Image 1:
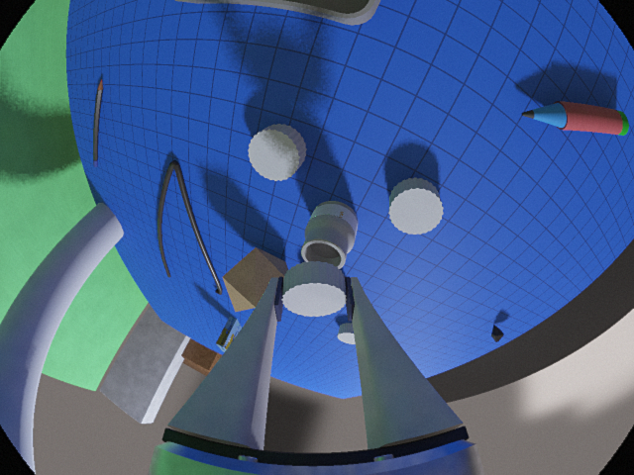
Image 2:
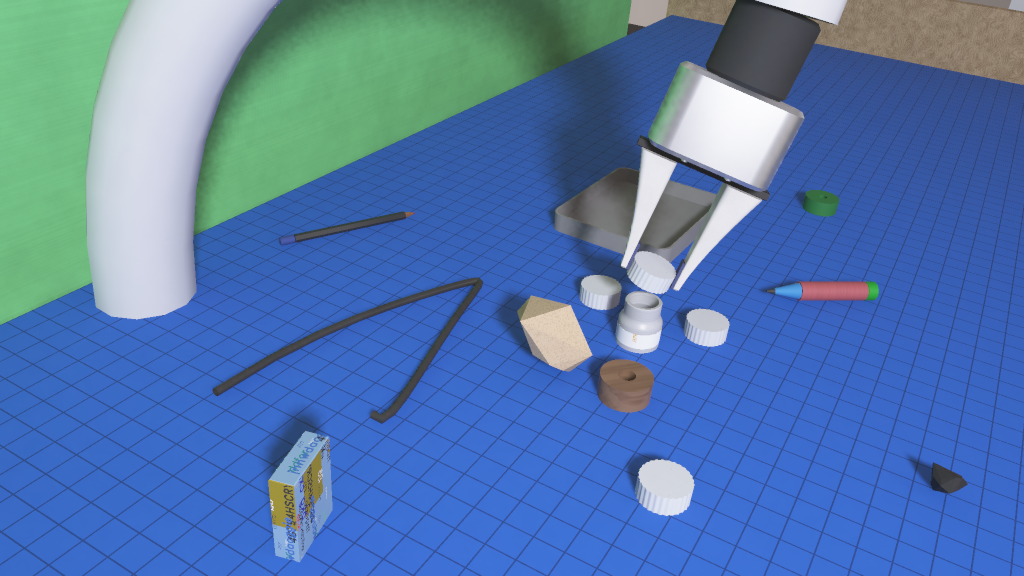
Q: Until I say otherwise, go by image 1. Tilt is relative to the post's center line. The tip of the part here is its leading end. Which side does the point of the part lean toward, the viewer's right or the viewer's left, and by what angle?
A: The viewer's left, 16°

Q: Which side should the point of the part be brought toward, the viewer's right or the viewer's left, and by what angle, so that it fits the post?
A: The viewer's right, 16°
